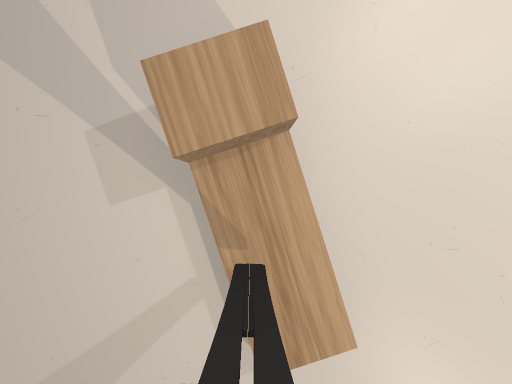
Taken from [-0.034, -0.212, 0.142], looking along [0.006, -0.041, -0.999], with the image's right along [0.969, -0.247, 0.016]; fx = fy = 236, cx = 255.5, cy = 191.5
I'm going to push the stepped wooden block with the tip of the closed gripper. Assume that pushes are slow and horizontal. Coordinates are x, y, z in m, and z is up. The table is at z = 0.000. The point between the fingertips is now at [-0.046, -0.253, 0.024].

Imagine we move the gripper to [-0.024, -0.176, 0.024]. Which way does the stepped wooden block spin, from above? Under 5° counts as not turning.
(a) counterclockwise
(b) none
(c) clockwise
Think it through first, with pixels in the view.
The push goes from [249, 266] to [253, 106].
In the view, it goes mostly up.
The center of mass is at [253, 190].
The push's line passes through the center of mass.
Pushing up, through the center of mass, slides it with almost no turn.
Answer: b
